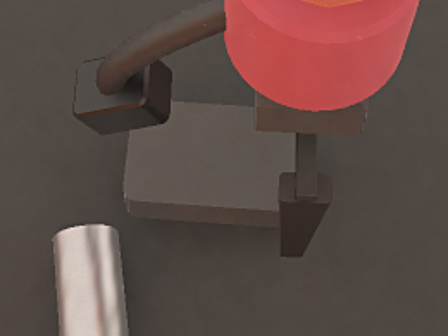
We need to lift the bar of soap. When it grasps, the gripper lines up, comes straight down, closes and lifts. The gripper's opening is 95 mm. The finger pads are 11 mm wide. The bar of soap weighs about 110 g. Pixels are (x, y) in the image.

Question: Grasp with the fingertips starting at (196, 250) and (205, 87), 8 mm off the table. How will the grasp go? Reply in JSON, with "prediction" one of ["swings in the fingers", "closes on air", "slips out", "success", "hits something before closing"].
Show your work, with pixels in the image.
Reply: Way in: clear.
The fingers overlap it by 19 mm from their tips.
Width at the pads: 58 mm
Once gripped, the pads press on it head-on.
Weight: about 110 g
Center of mass: (211, 163), 6 mm horizontally from the middle of where it's gripped
The pads can hold that.
Answer: {"prediction": "success"}
